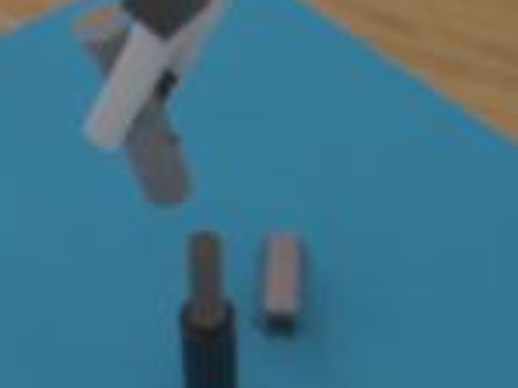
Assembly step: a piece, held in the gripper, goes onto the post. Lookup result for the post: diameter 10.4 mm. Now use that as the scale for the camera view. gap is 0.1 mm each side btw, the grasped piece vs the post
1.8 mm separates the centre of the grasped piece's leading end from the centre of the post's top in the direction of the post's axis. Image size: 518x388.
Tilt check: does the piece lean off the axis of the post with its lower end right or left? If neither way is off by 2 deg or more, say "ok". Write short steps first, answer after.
Lower end at (168, 187)
50 mm back along its center line: (124, 81)
If it were straight, that would be at (158, 61)
The difference has a component of 34.9 px left
At about 3.7 px/mm, that's 34.9 / 3.7 = 9.4 mm
Its tail end leans asin(9.4 / 50) = 11° that way, so its lower end points right
So: right

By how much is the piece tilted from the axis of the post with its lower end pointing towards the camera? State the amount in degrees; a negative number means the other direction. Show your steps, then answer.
Lower end at (168, 187)
50 mm back along its center line: (124, 81)
If it were straight, that would be at (158, 61)
The difference has a component of 14.2 px closer to the camera
At about 2.41 px/mm, that's 14.2 / 2.41 = 5.9 mm
Its tail end leans asin(5.9 / 50) = 7° that way, so its lower end points farther from the camera
So: -7

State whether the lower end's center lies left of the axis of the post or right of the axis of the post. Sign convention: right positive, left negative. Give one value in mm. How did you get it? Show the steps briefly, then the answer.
Lower end at (168, 187), post at (204, 242)
Gap along the axis ≈ 1.8 mm
Pushed straight on, it lands at (168, 191)
Its miss has a component of 32.2 px left
Scale that way ≈ 3.37 px/mm
Offset = 32.2 / 3.37 = 9.6 mm
So: -9.6

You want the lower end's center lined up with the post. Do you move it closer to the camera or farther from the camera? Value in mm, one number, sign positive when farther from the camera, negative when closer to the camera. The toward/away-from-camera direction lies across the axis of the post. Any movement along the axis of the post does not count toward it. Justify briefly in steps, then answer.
Lower end at (168, 187), post at (204, 242)
Gap along the axis ≈ 1.8 mm
Pushed straight on, it lands at (168, 191)
Its miss has a component of 53.4 px farther from the camera
Scale that way ≈ 2.58 px/mm
Offset = 53.4 / 2.58 = 20.7 mm
So: -20.7
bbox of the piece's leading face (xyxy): [143, 166, 193, 208]
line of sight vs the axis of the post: 40 deg
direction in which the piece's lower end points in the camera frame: [0.23, 0.68, 0.70]
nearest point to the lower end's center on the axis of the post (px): (203, 238)
